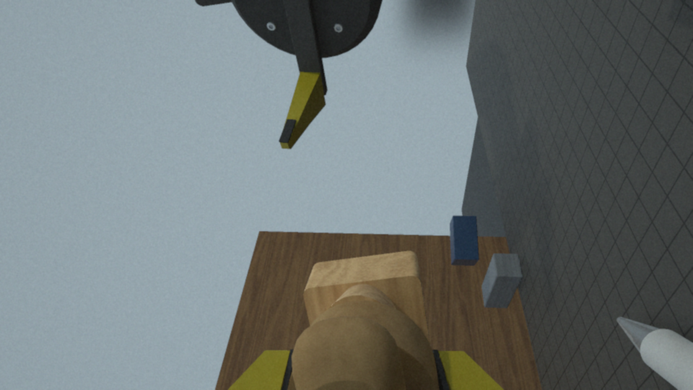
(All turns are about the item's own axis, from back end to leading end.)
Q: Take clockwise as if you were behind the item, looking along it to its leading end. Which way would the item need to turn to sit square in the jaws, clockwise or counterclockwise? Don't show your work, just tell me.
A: clockwise

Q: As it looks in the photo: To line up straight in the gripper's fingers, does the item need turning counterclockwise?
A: no
